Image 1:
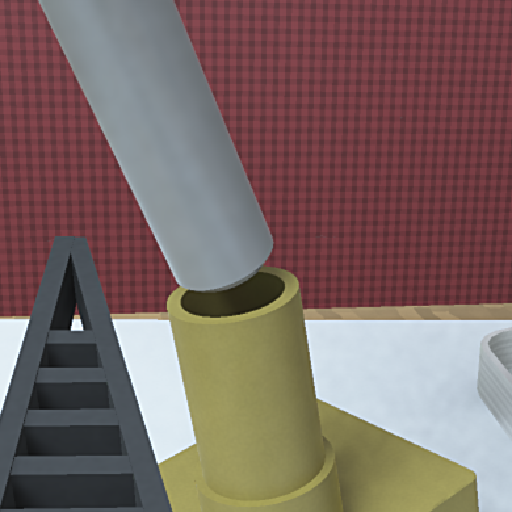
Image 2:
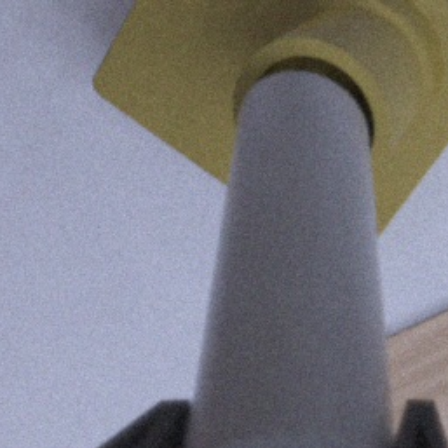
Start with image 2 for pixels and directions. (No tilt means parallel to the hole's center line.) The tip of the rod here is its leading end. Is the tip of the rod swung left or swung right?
It's swung left.
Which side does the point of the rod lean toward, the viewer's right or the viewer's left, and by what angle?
The viewer's left, 11°
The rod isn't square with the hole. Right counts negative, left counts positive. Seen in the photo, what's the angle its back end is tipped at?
-11°
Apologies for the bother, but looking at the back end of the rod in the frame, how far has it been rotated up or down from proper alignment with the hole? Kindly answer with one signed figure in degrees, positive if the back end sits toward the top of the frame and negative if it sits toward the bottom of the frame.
-10°
